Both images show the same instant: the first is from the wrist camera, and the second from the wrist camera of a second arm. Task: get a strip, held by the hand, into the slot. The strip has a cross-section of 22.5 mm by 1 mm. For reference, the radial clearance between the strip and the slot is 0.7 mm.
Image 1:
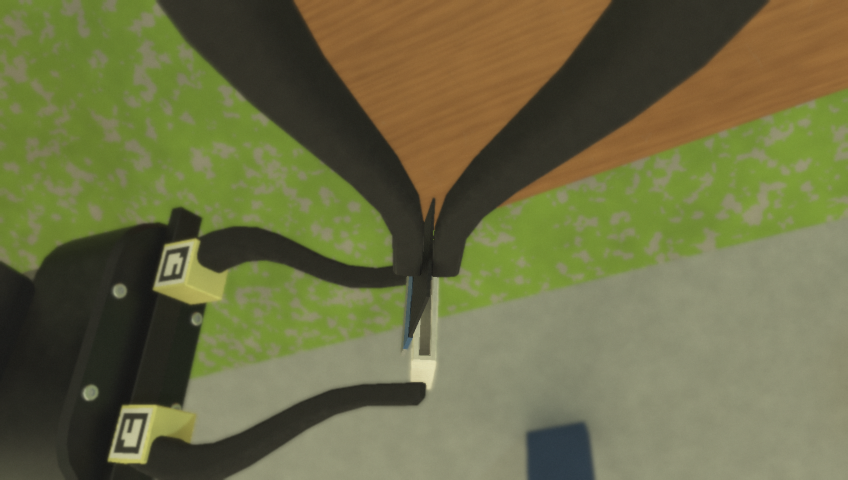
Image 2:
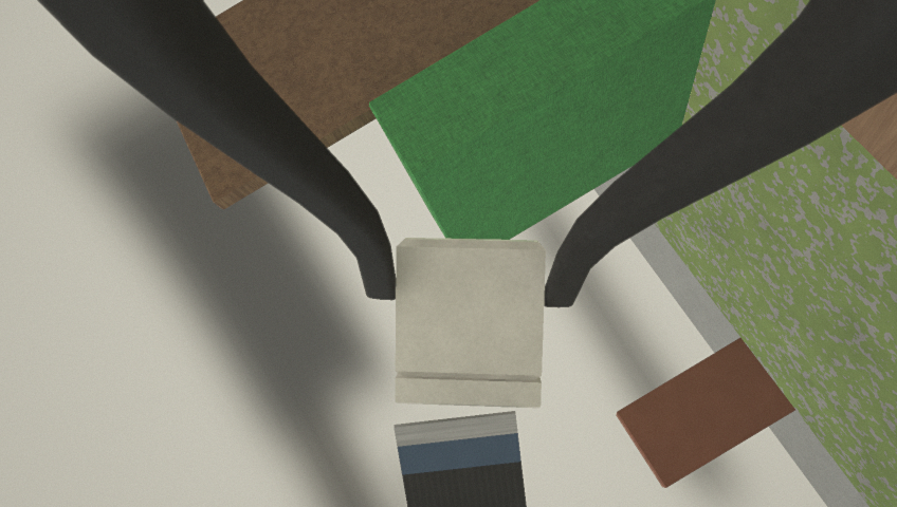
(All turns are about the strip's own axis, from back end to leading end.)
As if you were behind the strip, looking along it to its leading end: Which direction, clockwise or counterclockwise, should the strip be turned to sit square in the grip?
counterclockwise
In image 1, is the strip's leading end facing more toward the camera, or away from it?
away
